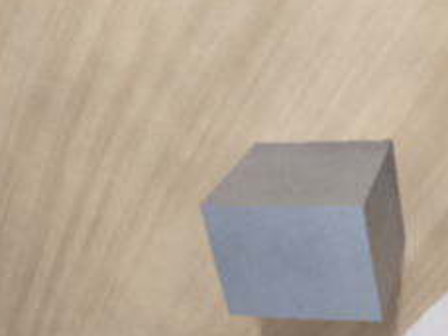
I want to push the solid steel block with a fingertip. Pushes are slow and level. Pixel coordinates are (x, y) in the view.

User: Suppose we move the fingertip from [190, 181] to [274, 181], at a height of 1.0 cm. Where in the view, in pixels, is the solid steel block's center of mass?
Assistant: [311, 225]

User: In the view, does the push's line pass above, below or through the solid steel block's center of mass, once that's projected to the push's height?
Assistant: Above it

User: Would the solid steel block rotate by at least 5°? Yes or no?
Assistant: Yes
